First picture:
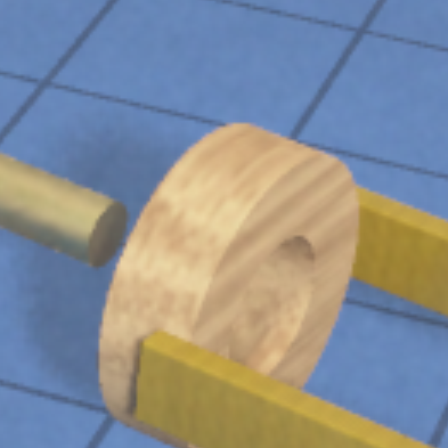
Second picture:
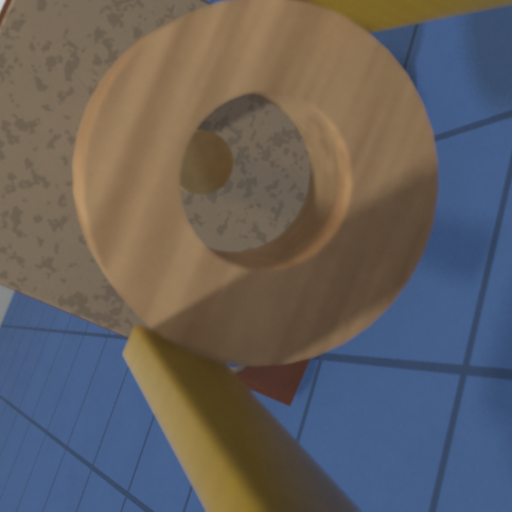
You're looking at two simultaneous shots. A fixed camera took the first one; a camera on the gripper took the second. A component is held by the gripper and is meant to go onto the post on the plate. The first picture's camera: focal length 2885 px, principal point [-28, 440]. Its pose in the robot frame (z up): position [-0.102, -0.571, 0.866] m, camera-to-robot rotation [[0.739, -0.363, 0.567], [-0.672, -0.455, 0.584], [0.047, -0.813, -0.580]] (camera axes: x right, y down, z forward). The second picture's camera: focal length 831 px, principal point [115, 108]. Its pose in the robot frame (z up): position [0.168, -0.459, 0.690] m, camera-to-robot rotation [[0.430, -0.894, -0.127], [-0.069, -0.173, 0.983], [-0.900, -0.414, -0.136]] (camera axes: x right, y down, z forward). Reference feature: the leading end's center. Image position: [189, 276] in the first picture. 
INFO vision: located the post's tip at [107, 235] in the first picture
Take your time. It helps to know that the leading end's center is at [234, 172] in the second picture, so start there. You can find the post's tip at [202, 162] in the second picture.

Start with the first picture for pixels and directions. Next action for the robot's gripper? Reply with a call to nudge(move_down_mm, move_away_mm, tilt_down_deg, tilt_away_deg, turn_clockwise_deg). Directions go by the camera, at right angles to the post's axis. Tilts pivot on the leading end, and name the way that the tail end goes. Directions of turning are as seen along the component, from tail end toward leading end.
nudge(-0.9, -0.6, 0, 0, 0)
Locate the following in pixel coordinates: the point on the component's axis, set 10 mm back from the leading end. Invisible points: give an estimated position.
[251, 302]
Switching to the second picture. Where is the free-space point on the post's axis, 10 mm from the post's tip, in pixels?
[220, 167]
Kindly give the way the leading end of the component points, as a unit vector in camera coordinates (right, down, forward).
[-0.15, 0.00, 0.99]
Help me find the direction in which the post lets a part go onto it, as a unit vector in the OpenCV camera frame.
[-0.15, 0.00, 0.99]
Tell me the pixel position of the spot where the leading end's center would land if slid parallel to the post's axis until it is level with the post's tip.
[208, 165]
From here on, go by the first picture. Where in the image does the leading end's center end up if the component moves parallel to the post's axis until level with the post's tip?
[107, 241]
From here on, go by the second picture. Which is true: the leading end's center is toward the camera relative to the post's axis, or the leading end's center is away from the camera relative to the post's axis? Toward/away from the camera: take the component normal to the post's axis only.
Away
